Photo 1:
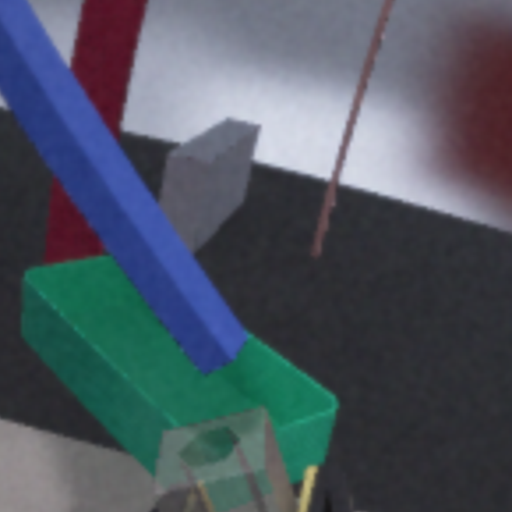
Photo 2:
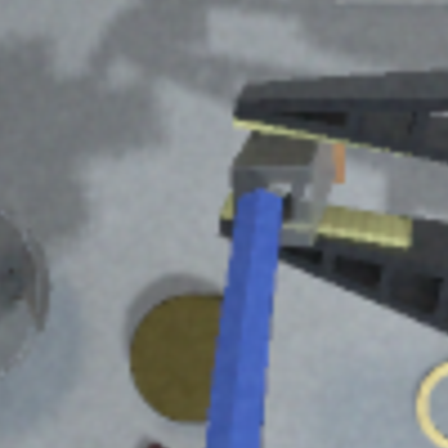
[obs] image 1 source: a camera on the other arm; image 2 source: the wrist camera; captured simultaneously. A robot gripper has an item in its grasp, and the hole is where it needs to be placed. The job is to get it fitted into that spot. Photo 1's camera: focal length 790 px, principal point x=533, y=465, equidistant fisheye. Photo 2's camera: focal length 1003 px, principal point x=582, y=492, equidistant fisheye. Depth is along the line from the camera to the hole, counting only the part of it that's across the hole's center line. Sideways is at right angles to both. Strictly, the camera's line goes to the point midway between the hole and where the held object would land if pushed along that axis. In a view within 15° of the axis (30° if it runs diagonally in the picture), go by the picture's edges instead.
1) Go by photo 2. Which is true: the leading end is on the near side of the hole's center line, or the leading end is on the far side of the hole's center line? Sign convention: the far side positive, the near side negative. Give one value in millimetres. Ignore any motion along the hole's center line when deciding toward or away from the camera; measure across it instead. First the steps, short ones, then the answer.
Photo 2: leading end at x=261, y=205, hole at x=271, y=207
Photo 1: leading end at x=222, y=353, hole at x=209, y=446
Let g be the gap along the axis, d the offset away from photo 2's camera, and s the offset to the right in photo 2
s ≈ -1.5 mm
In photo 2 it looks 0.3 mm out along the axis: 0.43 g + 0.9 d + 0.01 s = 0.3
In photo 1 it looks 8.5 mm out along the axis: 0.85 g + 0.34 d - 0.4 s = 8.5
Solving: g = 11.3 mm, d = -5.1 mm
=> -5.1
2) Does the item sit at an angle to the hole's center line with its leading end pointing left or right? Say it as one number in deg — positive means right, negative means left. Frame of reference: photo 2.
-11
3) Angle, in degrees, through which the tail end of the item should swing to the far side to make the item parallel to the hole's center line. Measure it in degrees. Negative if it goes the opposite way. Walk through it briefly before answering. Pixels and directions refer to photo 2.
Leading end at x=261, y=205
30 mm back along its center line: x=241, y=366
If it were straight, that would be at x=214, y=308
The difference has a component of 49.8 px to the far side
At about 7.22 px/mm, that's 49.8 / 7.22 = 6.9 mm
Its tail end leans asin(6.9 / 30) = 13° that way, so its leading end points to the near side
=> -13
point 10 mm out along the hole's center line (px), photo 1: x=182, y=371
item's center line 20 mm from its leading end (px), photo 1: x=114, y=202
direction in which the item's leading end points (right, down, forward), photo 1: [0.33, 0.64, 0.70]
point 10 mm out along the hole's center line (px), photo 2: x=259, y=234
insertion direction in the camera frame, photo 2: [-0.09, -0.63, 0.77]
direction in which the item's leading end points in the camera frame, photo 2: [-0.13, -0.83, 0.54]
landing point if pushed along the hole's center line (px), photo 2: x=275, y=176
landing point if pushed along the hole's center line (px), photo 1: x=251, y=440
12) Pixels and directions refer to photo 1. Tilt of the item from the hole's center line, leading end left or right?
right
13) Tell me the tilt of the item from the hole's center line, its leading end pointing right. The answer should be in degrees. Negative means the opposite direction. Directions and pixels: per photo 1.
17
